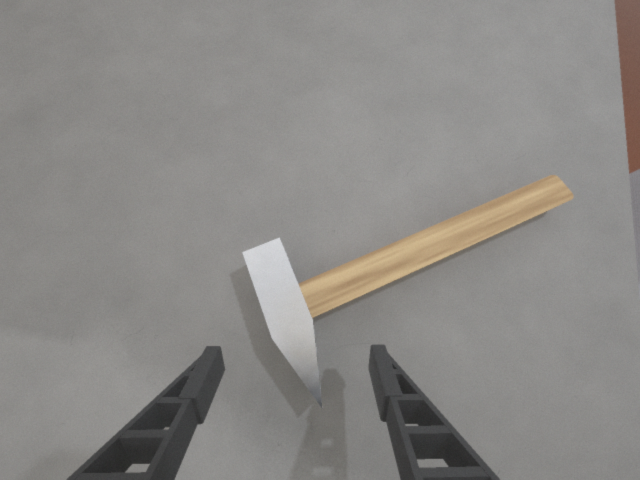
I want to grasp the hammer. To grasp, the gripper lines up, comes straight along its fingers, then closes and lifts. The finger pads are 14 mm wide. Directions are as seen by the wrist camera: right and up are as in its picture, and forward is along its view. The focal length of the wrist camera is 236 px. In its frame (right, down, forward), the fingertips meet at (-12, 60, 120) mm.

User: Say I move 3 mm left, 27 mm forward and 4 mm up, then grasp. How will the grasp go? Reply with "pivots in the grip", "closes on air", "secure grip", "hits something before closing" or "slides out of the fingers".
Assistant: secure grip

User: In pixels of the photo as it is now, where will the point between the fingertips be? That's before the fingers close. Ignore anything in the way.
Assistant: (296, 329)

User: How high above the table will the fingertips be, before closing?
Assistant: 11 mm

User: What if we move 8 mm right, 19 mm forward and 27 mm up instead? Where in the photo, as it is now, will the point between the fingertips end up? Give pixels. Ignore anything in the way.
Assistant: (314, 295)
